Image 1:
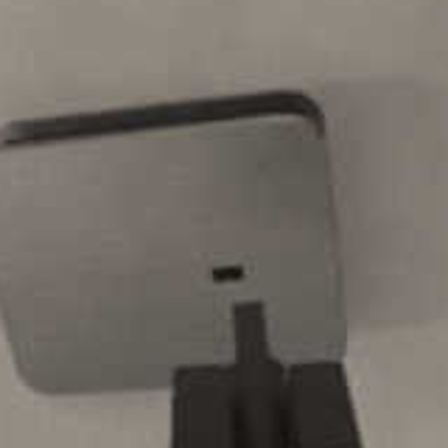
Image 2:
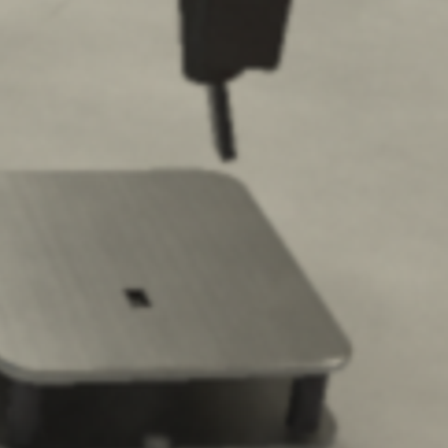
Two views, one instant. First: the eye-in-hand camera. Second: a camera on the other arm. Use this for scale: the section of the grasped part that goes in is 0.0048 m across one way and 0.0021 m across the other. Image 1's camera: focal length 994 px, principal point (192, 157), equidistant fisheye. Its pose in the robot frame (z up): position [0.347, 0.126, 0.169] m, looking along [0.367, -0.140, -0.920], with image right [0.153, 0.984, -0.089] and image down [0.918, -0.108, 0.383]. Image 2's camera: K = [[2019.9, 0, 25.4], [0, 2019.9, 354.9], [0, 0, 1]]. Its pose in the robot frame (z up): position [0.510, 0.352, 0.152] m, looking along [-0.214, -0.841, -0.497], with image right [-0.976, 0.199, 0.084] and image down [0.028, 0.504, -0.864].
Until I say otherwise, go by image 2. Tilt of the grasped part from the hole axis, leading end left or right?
Right
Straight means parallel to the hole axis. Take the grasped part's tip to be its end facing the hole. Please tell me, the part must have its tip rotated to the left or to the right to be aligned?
To the left.
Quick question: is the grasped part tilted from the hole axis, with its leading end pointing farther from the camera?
Yes
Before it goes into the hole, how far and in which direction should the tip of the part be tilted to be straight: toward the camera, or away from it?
9.4° toward the camera
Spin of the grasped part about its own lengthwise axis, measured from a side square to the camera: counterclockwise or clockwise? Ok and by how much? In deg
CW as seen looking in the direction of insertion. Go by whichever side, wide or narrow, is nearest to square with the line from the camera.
Can't tell exactly from this view: probably between 6.0° clockwise and 44.0° counterclockwise. I'd look again from closer, or from another side.
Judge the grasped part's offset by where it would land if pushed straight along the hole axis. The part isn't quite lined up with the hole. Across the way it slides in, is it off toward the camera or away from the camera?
toward
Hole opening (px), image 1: (227, 274)
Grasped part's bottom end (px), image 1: (247, 306)
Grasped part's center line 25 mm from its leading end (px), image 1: (261, 441)
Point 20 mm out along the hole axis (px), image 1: (220, 335)
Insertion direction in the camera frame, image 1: [0.09, -0.38, 0.92]
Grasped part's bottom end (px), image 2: (225, 153)
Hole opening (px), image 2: (137, 298)
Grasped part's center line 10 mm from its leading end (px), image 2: (217, 90)
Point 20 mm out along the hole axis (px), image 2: (153, 172)
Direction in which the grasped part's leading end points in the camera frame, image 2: [0.17, 0.78, 0.60]
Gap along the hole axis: 25.5 mm
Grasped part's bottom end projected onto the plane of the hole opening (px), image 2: (201, 316)
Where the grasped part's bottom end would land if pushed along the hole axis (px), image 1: (253, 230)
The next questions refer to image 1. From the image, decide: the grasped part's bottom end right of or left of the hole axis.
Right
